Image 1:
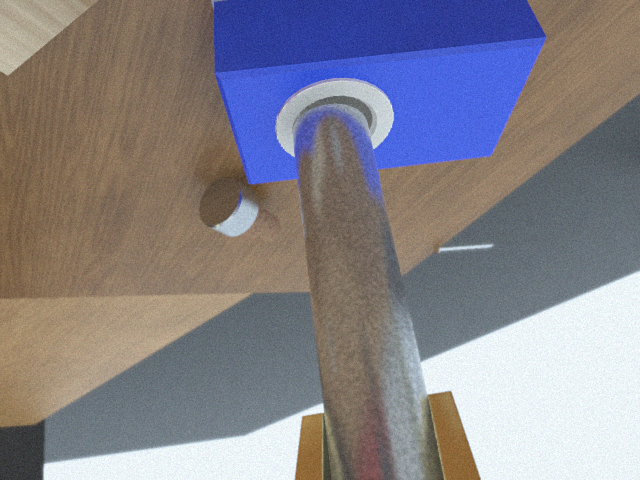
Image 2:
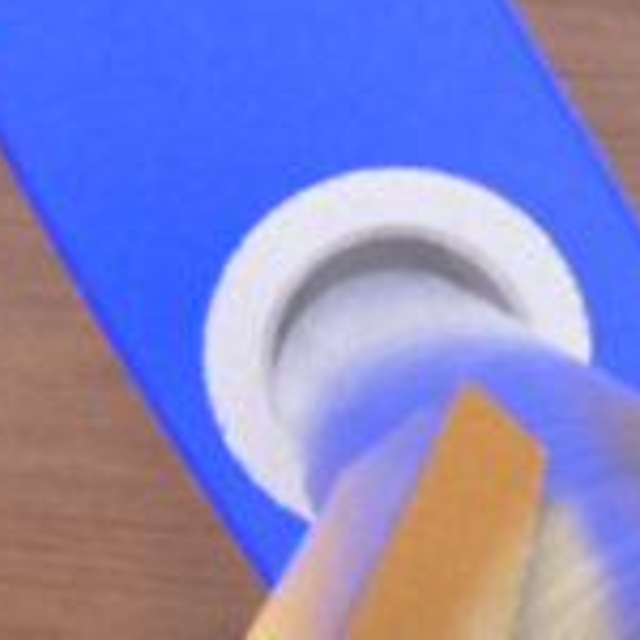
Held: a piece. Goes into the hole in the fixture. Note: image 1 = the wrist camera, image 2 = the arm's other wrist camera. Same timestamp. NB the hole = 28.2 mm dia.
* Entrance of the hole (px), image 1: [335, 127]
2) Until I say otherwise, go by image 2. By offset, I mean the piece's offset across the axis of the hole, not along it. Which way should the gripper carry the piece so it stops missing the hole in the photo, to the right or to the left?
It should carry it to the right.
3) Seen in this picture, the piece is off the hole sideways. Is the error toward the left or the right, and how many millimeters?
Toward the left, 0.7 mm
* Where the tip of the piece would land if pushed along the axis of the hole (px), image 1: [328, 124]
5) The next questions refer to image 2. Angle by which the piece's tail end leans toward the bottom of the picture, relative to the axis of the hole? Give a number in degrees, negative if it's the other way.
0.0
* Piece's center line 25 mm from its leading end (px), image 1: [339, 189]
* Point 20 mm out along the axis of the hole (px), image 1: [342, 171]
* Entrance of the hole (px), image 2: [401, 359]
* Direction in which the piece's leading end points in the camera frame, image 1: [-0.12, -0.87, 0.47]
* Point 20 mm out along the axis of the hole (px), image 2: [428, 389]
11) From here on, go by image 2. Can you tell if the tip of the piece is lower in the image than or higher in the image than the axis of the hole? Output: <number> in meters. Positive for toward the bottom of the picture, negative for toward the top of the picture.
0.0030
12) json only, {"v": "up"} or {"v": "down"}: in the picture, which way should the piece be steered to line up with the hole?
{"v": "up"}
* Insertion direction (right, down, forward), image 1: [-0.12, -0.87, 0.47]
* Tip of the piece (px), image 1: [330, 131]
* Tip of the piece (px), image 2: [399, 390]
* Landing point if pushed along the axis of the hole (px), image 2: [395, 385]
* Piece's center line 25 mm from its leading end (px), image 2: [435, 435]
